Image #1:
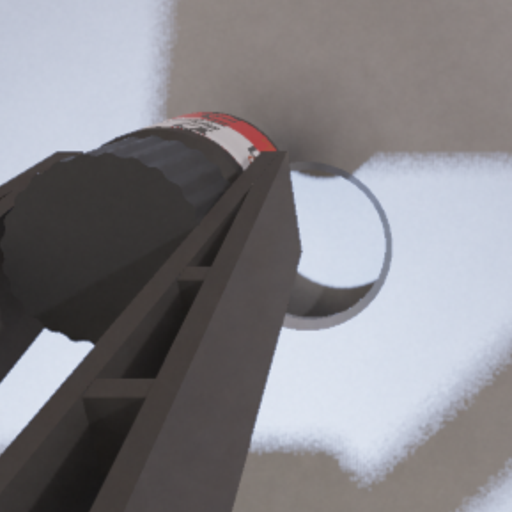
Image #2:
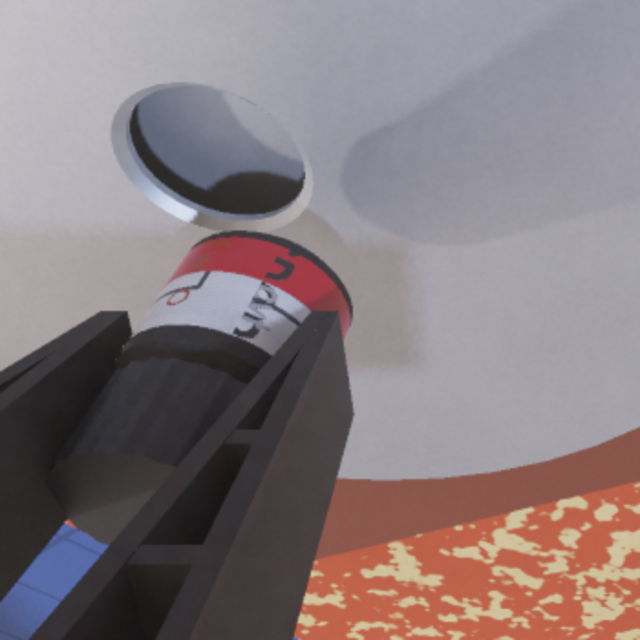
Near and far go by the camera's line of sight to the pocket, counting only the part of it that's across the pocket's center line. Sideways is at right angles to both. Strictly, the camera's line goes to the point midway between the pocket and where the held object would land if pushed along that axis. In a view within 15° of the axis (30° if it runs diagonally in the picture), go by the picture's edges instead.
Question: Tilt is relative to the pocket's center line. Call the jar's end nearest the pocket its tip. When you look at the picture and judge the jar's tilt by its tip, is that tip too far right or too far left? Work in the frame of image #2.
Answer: The tip is too far right.

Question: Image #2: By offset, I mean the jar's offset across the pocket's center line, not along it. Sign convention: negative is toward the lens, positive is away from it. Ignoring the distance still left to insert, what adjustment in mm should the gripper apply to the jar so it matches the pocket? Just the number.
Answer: -3.6

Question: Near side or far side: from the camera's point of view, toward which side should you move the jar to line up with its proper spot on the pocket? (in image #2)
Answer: Near side

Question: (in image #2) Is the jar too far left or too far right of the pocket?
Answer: right

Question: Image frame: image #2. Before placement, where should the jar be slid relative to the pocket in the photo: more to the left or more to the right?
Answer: It should be slid more to the left.

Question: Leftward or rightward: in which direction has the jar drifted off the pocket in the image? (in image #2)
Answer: Rightward
